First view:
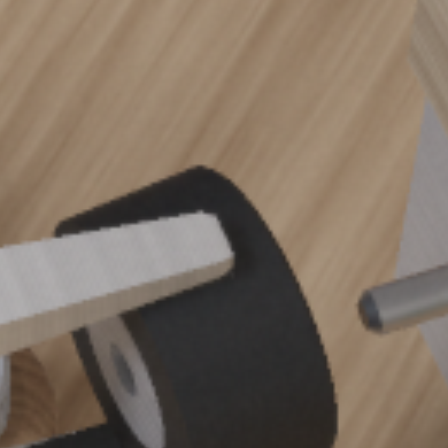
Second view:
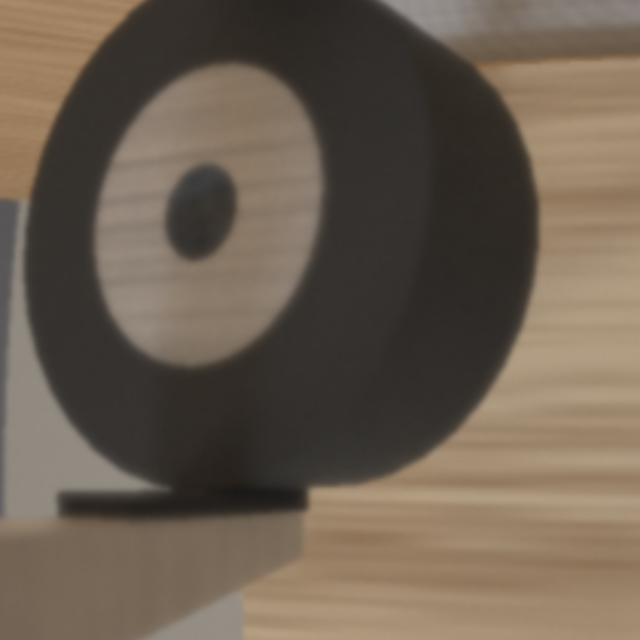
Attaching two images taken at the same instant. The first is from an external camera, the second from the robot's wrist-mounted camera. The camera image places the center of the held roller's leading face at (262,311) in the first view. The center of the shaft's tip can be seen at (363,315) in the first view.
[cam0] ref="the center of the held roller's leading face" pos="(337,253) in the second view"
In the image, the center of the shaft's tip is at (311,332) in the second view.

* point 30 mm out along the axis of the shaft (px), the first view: (119,391)
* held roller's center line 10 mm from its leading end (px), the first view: (186,343)
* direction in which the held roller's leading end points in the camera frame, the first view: [0.91, -0.35, 0.20]
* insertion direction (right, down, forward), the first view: [0.95, -0.28, 0.14]
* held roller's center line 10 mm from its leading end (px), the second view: (267,232)
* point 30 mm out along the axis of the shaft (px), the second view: (115,286)
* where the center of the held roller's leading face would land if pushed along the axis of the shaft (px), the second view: (383,271)
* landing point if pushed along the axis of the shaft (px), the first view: (335,288)
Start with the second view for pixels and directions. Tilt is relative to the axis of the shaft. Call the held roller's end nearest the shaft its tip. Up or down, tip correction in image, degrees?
Down 2°
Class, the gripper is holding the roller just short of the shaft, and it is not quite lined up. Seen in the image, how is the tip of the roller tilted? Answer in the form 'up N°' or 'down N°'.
up 2°
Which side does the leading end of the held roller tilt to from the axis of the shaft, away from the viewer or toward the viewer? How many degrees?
toward, 6 deg
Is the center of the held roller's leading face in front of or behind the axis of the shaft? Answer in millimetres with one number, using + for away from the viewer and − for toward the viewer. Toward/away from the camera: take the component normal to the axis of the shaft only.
-5.4
